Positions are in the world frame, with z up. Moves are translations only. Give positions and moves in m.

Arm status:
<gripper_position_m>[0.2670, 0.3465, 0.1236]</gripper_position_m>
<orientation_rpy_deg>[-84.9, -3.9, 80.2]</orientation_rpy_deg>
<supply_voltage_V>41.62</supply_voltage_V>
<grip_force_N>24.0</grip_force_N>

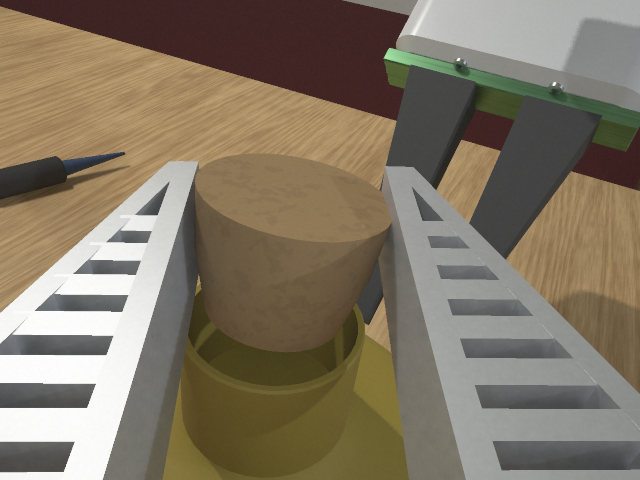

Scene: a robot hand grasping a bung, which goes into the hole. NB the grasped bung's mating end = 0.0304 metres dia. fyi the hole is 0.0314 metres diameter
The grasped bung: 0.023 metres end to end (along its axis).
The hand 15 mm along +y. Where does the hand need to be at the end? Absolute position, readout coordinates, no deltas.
[0.2670, 0.3615, 0.1236]
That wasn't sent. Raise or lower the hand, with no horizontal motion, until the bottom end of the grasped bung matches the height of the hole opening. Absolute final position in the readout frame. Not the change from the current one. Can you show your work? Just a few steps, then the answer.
Now at [0.2670, 0.3465, 0.1236]
Move by [0.0000, 0.0000, -0.0031]
x: 0.2670 + 0.0000 = 0.2670
y: 0.3465 + 0.0000 = 0.3465
z: 0.1236 - 0.0031 = 0.1205
So: [0.2670, 0.3465, 0.1205]
